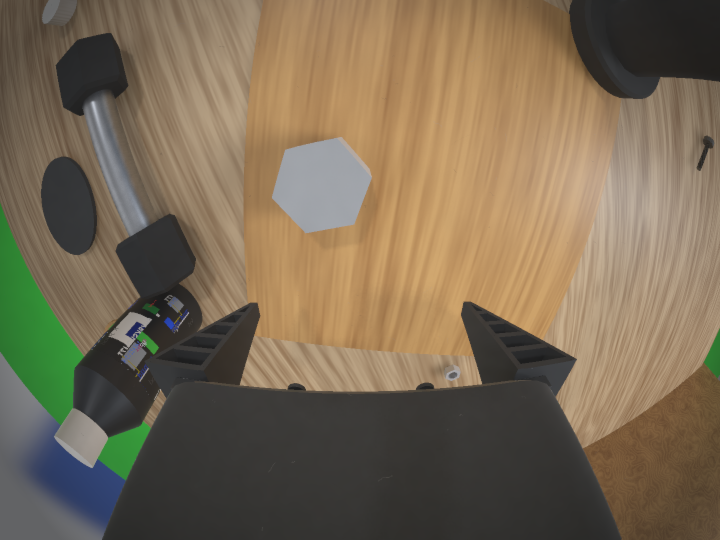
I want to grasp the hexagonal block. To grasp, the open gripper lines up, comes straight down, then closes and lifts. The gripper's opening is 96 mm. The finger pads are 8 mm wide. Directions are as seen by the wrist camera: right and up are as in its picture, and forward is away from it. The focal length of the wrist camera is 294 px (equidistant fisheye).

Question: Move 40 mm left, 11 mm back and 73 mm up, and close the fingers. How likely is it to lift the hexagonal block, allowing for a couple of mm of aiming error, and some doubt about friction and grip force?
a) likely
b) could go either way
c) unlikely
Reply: c

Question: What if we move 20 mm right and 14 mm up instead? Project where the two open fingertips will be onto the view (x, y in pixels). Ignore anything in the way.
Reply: (300, 278) and (500, 277)

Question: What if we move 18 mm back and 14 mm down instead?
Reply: (246, 348) and (474, 347)

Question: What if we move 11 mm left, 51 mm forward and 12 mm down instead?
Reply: (270, 316) and (419, 316)

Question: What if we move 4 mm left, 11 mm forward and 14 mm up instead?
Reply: (258, 278) and (448, 277)

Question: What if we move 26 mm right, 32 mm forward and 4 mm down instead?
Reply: (321, 308) and (483, 305)

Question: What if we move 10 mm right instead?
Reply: (279, 310) and (481, 307)
